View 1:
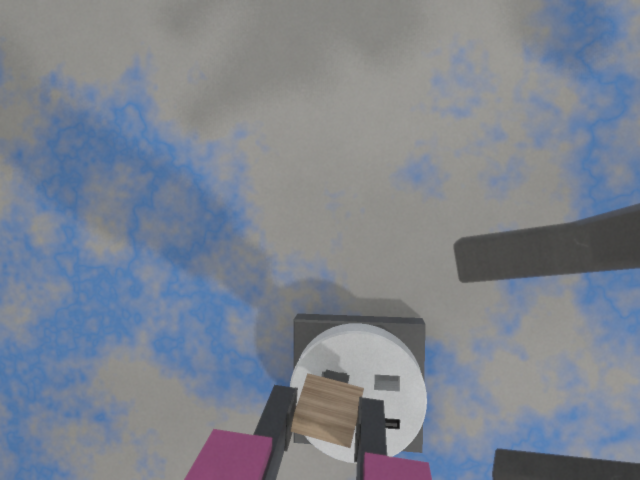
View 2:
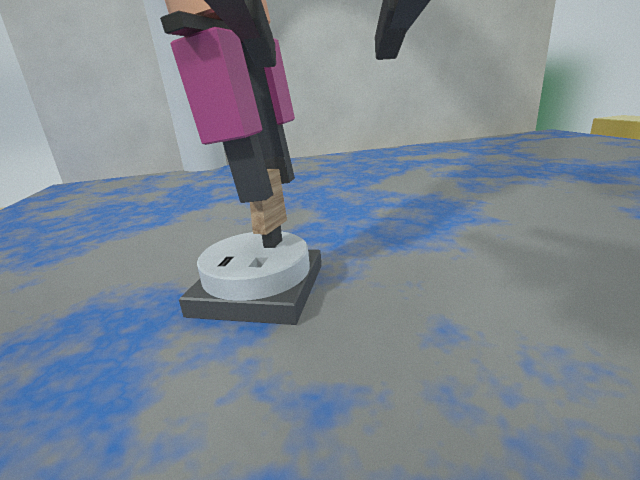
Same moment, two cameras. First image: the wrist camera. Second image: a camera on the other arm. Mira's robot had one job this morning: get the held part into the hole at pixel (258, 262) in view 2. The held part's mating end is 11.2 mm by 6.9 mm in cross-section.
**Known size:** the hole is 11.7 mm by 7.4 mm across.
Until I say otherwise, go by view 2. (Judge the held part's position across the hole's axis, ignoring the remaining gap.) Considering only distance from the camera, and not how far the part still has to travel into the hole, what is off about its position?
It is too far from the camera

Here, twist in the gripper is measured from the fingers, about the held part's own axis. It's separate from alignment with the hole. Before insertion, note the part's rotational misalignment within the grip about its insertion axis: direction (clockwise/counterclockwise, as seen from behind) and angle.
Clockwise, 6°

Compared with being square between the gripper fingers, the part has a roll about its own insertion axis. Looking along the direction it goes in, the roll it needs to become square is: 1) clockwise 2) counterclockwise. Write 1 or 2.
2

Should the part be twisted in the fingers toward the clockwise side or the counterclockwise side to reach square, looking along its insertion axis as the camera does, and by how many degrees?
the counterclockwise side, 6 degrees

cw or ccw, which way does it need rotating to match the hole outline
ccw

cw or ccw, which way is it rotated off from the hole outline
cw

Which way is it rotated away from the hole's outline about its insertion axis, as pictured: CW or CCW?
CW

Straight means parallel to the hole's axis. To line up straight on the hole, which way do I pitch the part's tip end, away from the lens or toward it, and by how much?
Away from the lens, 2°

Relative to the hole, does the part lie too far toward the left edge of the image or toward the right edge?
It lies too far toward the right edge.

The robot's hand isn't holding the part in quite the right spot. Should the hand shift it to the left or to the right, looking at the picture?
It should shift it to the left.

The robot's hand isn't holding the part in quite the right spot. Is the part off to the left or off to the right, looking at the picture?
It's off to the right.
